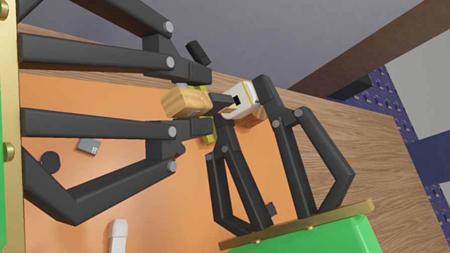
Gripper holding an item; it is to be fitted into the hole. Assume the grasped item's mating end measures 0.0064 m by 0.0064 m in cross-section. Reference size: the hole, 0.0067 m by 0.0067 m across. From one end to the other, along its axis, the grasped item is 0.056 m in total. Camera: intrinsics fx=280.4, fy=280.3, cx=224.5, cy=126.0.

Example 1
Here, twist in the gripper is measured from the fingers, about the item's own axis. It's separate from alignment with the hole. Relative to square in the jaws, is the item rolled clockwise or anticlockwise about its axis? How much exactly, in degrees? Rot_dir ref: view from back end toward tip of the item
Can't tell exactly from this view: probably between 9° anticlockwise and 38° anticlockwise. A closer look or another angle would help.

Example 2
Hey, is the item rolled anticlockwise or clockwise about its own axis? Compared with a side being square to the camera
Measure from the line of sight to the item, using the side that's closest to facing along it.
Anticlockwise

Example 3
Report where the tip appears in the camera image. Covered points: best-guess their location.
[232, 106]

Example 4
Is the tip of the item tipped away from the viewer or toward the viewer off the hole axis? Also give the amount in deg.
0°

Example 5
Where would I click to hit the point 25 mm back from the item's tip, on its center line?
[210, 105]

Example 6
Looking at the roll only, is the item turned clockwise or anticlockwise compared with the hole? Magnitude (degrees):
Hard to tell from this view: somewhere between 9° clockwise and 19° anticlockwise. I'd look again from closer, or from another side.

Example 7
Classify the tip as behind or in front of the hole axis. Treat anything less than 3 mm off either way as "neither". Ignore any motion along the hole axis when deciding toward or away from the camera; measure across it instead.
neither

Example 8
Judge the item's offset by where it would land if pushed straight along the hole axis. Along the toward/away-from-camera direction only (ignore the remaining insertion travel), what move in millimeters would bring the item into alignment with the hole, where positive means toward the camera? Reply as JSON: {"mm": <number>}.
{"mm": -1.9}

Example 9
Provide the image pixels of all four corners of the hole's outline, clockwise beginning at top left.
[229, 99], [237, 94], [241, 103], [233, 108]

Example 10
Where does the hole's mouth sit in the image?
[235, 101]

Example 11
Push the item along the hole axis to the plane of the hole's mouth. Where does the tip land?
[237, 107]

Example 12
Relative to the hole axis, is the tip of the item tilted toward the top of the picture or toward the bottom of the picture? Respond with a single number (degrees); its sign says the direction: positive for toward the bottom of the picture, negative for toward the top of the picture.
0

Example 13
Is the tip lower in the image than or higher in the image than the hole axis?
Lower

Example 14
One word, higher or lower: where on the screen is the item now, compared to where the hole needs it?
lower

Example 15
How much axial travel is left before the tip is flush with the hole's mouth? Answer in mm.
6.5 mm
